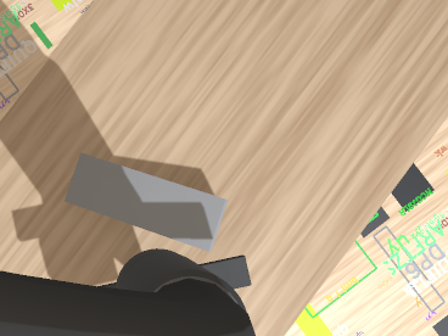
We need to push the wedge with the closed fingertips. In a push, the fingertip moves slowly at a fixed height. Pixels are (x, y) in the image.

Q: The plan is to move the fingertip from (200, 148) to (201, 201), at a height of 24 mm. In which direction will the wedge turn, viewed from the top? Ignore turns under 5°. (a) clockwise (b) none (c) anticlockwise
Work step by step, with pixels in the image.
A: In the image, it goes mostly down.
The center of mass is at (161, 207).
The push's line passes right of the center of mass.
Pushing down, right of the center of mass, turns it clockwise.
Answer: a
